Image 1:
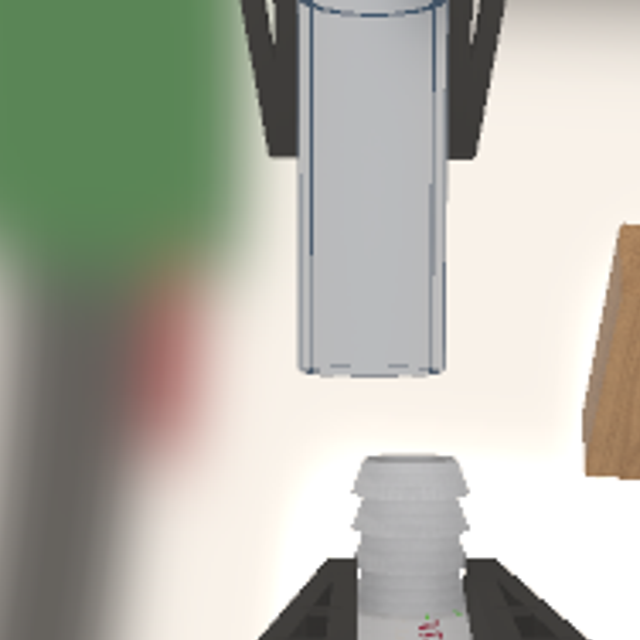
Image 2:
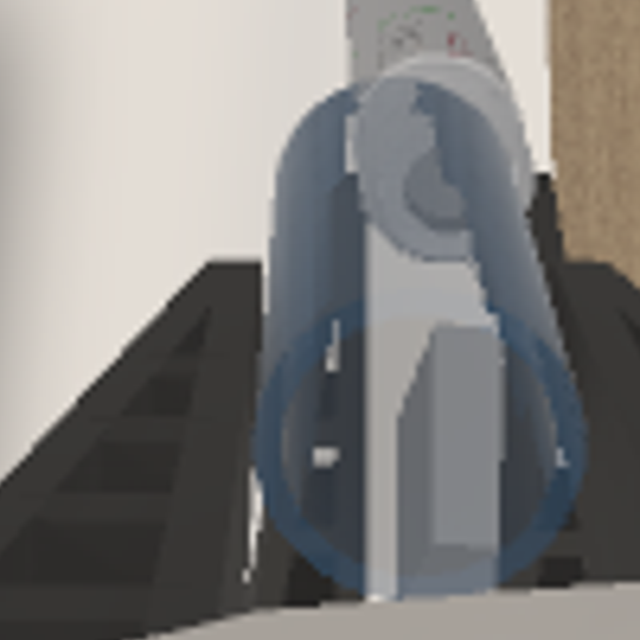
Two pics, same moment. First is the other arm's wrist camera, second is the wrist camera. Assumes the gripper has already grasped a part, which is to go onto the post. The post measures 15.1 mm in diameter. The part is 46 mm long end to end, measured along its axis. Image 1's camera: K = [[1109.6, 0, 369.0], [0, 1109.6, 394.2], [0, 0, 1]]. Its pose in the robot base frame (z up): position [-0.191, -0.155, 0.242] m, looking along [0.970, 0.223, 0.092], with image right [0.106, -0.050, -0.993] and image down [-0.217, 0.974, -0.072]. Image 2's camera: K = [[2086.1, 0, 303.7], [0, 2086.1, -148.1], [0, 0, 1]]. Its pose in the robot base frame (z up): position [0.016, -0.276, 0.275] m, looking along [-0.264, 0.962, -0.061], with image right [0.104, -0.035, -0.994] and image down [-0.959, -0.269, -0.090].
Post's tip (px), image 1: (410, 458)
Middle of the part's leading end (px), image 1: (371, 371)
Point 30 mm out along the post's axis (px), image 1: (410, 218)
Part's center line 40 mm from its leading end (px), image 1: (372, 49)
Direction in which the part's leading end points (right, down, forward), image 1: [0.00, 0.99, 0.10]
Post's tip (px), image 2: (448, 190)
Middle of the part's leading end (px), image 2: (394, 192)
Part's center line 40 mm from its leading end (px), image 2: (414, 402)
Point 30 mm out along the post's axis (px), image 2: (472, 299)
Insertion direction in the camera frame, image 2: [0.02, -0.09, 1.00]
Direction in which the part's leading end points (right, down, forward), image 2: [0.01, -0.15, 0.99]
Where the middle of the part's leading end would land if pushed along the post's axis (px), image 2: (390, 159)
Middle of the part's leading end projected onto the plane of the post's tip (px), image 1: (371, 456)

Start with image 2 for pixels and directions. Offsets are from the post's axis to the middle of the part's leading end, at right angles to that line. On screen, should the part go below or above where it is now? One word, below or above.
below

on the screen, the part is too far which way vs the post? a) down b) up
b

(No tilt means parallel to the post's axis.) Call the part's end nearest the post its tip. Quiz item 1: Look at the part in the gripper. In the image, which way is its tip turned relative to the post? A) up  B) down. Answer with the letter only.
A

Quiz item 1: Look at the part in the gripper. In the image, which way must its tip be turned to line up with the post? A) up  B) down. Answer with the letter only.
B

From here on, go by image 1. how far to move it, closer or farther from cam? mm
closer, 2.5 mm

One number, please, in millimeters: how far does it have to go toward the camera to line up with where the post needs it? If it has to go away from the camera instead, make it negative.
+2.5 mm

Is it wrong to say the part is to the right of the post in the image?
Yes
